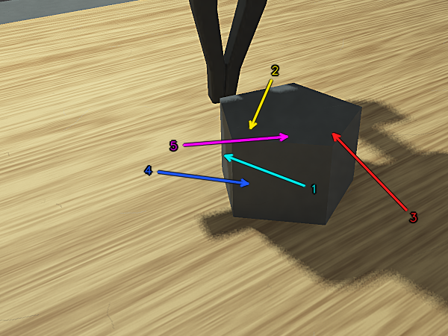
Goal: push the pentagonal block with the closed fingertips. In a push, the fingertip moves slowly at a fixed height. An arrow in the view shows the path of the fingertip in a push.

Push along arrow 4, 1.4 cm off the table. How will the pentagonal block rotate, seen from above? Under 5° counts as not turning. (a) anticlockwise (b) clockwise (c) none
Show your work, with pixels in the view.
The push goes from [158, 171] to [247, 183].
In the view, it goes mostly right.
The center of mass is at [286, 150]. Projected to the push's height, it's at [285, 163].
The push's line passes below the center of mass.
Pushing right, below the center of mass, turns it counterclockwise.
Answer: a
